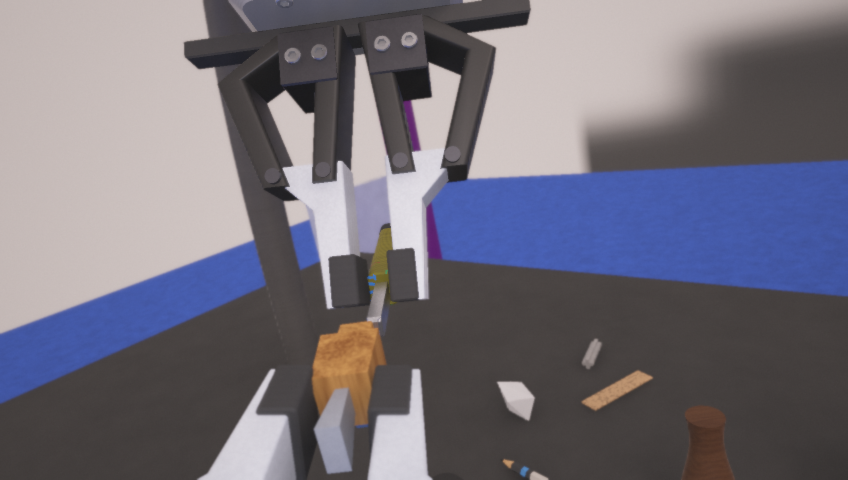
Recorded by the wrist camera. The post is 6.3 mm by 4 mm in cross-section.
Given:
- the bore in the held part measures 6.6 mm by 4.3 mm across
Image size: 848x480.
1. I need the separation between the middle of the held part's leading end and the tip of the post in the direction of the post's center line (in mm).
6.8

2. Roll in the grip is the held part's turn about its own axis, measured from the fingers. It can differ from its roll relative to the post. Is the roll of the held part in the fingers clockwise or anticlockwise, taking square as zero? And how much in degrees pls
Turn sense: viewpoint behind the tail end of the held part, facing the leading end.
8.4° anticlockwise

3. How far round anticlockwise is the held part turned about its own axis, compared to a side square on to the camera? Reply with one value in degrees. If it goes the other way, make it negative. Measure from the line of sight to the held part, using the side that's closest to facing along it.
23.6

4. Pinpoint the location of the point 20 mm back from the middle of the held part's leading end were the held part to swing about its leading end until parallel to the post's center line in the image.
(348, 388)

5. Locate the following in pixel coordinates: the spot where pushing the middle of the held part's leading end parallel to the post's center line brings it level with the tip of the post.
(363, 326)

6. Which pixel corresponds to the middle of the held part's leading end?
(360, 340)

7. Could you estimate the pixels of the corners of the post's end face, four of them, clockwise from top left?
(367, 320), (380, 319), (383, 337), (370, 338)

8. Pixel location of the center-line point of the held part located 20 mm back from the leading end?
(348, 388)

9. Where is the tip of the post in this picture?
(375, 329)

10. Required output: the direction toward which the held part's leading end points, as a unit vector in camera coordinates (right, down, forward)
[0.02, -0.37, 0.93]

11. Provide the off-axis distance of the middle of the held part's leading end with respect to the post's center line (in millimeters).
3.3
